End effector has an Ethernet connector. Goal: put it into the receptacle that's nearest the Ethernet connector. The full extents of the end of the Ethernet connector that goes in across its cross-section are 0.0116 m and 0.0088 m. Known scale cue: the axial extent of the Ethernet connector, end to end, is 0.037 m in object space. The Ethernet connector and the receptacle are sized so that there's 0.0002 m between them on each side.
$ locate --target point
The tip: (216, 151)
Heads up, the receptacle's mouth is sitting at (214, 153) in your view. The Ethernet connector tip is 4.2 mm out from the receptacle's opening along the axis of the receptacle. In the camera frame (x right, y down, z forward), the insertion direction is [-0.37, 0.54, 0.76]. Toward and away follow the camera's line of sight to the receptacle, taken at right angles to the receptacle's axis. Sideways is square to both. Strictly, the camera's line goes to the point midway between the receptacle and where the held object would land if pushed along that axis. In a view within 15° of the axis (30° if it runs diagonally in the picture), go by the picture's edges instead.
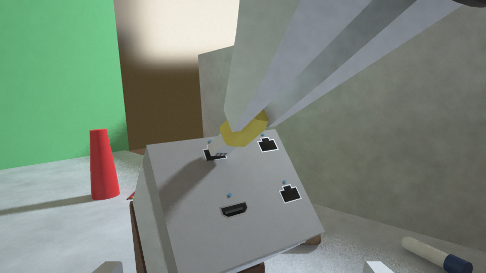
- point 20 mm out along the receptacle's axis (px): (226, 135)
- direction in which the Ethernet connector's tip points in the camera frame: [-0.62, 0.55, 0.57]
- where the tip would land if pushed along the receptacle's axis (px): (214, 155)
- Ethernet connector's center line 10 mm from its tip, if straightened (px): (222, 142)
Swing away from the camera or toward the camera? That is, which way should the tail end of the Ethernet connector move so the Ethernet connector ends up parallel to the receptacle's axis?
toward
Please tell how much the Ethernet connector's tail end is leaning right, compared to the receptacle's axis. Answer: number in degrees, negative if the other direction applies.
12
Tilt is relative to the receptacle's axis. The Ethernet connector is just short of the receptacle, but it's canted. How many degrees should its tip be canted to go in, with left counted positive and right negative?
-12°
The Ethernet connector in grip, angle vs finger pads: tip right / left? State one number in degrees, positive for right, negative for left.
-19
